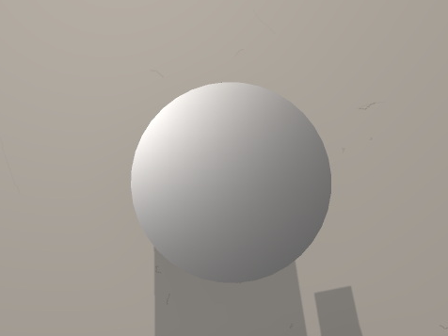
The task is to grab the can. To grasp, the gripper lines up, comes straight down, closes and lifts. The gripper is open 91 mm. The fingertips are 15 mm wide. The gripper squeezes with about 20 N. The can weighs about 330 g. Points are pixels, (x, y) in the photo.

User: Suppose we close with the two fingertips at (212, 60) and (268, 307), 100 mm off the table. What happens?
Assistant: It's held firmly, and lifts cleanly.
